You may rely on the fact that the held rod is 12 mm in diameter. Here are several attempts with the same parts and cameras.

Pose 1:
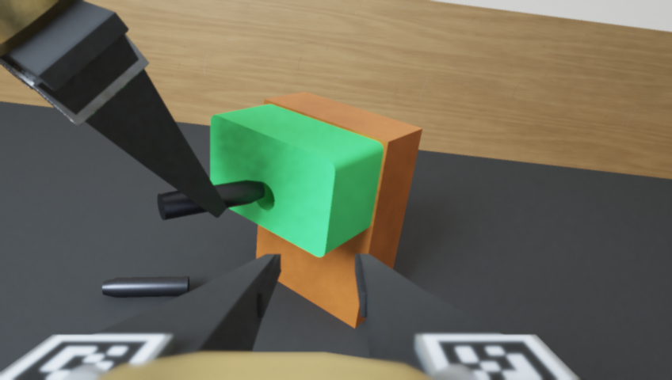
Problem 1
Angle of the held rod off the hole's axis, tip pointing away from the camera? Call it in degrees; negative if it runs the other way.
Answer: -15

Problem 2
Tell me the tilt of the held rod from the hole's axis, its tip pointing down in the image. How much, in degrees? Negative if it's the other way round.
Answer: 11

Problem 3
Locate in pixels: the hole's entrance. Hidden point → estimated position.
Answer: (263, 197)

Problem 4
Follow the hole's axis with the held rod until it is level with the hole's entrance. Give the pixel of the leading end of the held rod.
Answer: (264, 188)

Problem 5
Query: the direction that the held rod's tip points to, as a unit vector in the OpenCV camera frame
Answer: [0.81, -0.16, 0.56]

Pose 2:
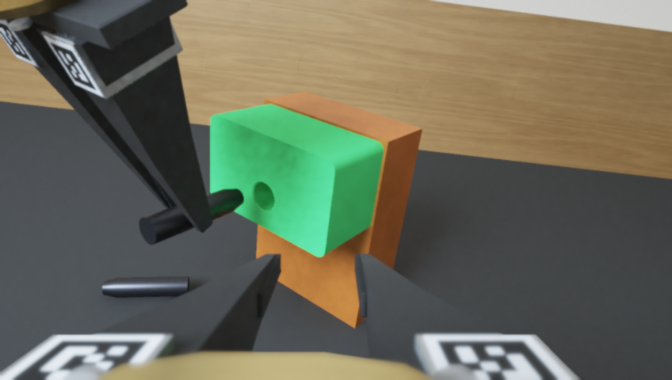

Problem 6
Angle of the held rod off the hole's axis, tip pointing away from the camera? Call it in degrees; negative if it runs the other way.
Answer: 0

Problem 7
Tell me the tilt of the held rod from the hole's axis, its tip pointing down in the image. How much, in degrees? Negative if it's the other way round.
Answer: 0

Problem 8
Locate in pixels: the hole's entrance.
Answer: (263, 197)

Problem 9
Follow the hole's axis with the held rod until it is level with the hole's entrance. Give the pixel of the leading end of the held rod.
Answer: (257, 189)

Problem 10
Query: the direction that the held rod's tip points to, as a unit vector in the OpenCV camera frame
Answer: [0.60, -0.28, 0.75]

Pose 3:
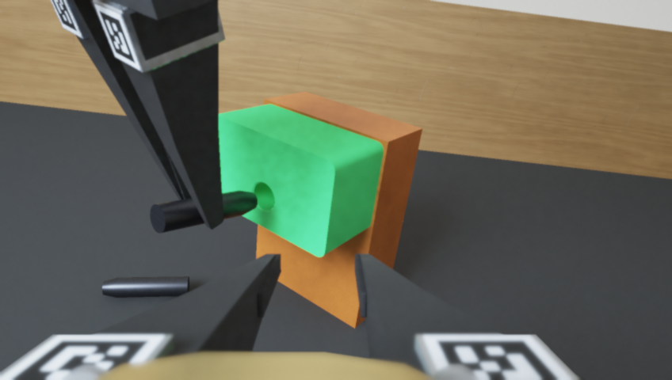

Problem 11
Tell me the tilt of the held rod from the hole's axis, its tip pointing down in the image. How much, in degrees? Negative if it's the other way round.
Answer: 9

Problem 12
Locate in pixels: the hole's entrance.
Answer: (263, 197)

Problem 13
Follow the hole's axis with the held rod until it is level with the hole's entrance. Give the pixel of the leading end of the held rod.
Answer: (268, 194)

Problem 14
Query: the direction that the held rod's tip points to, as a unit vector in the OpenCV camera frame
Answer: [0.65, -0.13, 0.75]

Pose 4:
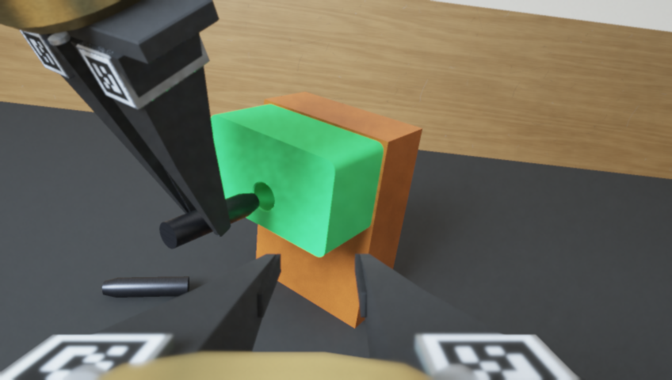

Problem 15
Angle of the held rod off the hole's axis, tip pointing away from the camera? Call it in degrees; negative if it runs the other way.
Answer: 0

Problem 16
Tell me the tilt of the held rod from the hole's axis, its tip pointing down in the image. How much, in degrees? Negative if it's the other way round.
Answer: 0

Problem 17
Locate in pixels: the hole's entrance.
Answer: (263, 197)

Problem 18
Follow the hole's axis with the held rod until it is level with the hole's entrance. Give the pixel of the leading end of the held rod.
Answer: (263, 197)

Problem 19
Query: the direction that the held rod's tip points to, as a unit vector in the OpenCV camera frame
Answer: [0.60, -0.28, 0.75]

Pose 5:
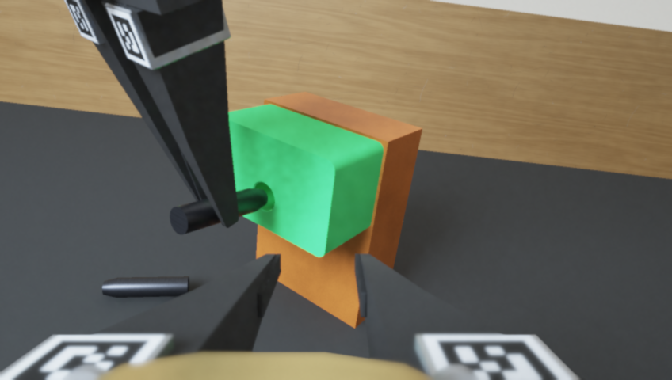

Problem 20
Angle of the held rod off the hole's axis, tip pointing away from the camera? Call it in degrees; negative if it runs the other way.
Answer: 4

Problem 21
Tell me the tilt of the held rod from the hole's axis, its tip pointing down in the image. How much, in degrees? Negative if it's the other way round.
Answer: 5

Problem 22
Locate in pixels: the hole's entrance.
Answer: (263, 197)

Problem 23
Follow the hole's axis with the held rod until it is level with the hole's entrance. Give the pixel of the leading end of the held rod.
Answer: (266, 195)

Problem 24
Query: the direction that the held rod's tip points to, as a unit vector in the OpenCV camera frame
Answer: [0.58, -0.19, 0.80]

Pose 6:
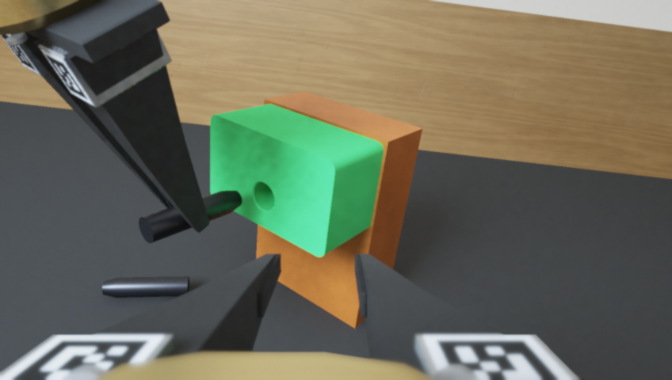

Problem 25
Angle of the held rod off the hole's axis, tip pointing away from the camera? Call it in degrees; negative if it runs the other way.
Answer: -3

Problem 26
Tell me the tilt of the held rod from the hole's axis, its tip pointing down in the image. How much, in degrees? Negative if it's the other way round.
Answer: 1

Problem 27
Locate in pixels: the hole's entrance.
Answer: (263, 197)

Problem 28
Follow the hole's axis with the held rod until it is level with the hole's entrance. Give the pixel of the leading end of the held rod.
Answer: (250, 193)

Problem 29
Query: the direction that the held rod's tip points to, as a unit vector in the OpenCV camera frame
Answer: [0.65, -0.27, 0.71]

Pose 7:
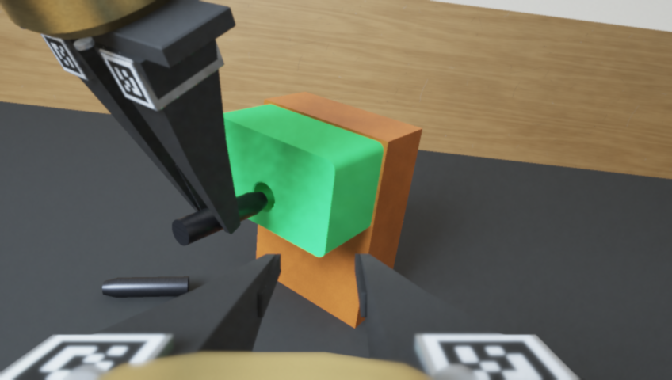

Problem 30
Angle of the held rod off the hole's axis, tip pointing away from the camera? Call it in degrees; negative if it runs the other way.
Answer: 0

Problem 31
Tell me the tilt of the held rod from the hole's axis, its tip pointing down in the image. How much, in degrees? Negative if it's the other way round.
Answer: 0

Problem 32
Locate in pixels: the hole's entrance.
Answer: (263, 197)

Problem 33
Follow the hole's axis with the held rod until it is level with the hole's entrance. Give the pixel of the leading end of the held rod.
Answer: (262, 199)

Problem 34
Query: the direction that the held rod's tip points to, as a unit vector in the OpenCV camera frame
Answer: [0.60, -0.28, 0.75]

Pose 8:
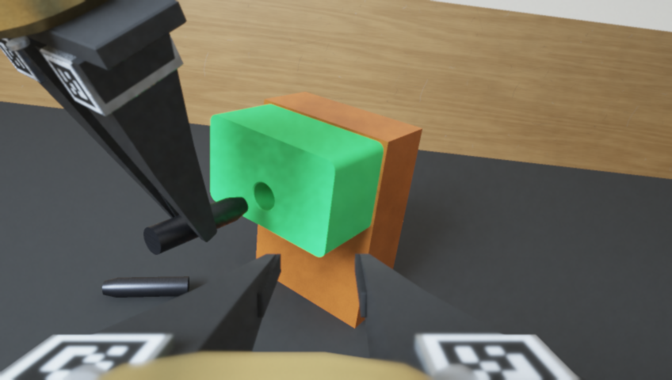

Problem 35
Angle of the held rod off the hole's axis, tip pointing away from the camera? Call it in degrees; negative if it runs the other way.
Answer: 0

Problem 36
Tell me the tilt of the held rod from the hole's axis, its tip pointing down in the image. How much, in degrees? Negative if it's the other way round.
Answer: 0

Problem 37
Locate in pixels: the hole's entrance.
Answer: (263, 197)

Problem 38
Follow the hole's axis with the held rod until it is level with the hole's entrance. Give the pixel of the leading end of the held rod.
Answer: (262, 196)

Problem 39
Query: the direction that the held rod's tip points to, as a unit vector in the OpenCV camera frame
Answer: [0.60, -0.28, 0.75]
